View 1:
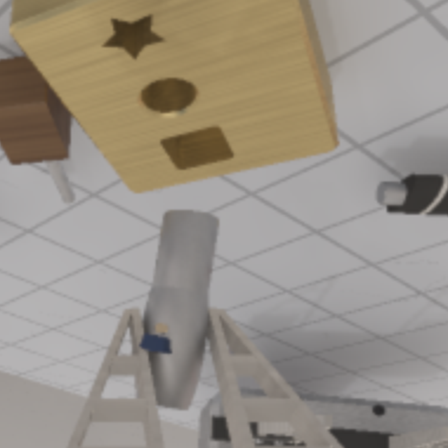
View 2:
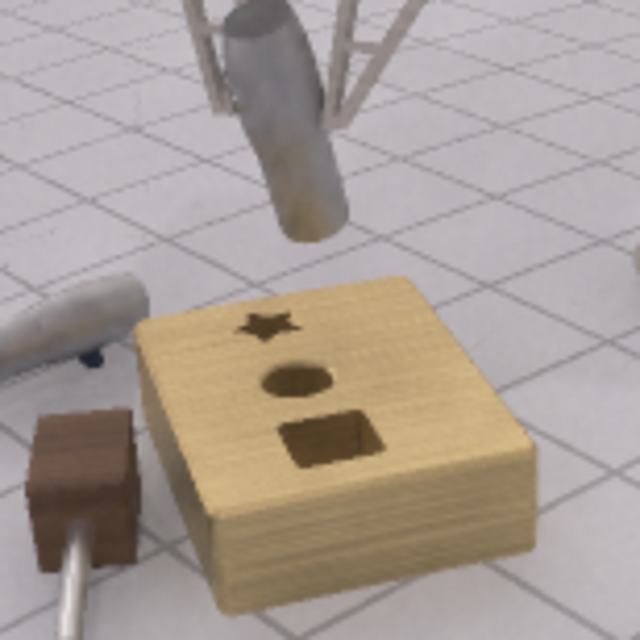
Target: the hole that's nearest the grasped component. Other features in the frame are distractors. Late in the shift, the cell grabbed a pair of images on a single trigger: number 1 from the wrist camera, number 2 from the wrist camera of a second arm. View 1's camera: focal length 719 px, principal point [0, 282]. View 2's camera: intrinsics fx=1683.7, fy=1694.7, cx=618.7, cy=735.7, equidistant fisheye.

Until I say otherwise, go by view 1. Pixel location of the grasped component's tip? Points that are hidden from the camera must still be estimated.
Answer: [191, 215]

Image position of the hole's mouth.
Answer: [168, 98]

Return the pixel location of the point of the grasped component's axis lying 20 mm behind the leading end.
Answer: [176, 310]

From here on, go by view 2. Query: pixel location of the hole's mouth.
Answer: [297, 378]

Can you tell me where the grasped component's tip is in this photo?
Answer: [315, 220]

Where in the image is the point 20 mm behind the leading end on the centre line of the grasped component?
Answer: [286, 123]

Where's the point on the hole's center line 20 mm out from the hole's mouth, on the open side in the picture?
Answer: [290, 270]

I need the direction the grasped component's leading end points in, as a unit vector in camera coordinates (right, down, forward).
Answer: [0.09, 0.52, 0.85]

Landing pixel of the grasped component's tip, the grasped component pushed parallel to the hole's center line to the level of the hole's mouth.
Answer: [322, 382]

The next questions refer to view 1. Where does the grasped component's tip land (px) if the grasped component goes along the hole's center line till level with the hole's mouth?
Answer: [188, 102]

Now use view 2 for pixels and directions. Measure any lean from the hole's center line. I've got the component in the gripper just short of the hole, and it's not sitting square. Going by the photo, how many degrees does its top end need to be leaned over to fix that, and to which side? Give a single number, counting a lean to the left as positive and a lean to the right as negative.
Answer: -10.8°

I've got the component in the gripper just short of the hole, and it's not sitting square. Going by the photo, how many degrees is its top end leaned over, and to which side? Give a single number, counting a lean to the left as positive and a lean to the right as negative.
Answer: 10.8°

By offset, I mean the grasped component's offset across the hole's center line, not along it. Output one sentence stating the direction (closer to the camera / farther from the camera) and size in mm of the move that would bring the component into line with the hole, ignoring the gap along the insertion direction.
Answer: Move it 2.2 mm farther from the camera.

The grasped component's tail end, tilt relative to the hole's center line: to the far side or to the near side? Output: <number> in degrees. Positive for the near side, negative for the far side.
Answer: 16.8

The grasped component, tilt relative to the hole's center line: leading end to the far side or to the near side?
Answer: Far side
